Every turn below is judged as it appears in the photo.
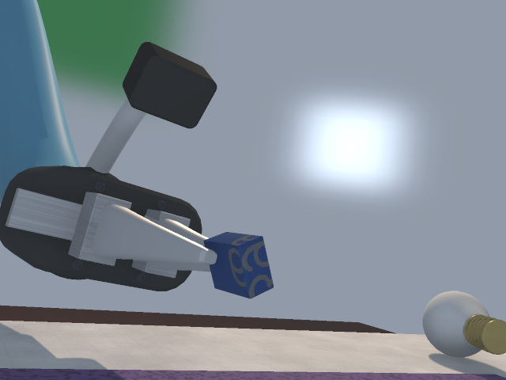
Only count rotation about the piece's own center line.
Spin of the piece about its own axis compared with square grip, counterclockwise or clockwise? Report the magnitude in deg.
Counterclockwise, 30.9°
